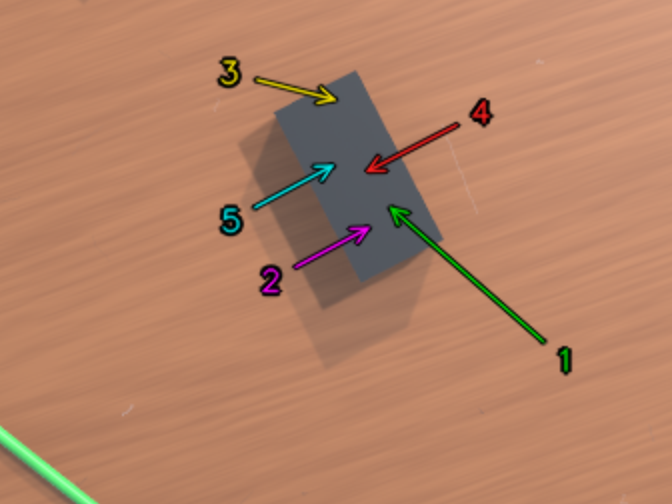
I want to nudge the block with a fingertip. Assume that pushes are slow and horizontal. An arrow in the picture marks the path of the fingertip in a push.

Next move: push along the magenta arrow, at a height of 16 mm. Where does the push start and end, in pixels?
From (295, 267) to (367, 228)

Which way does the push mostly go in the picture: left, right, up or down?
right

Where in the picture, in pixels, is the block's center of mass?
(358, 176)

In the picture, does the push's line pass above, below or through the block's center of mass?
Below it

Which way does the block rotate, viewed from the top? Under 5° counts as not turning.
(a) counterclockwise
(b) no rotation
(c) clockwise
a
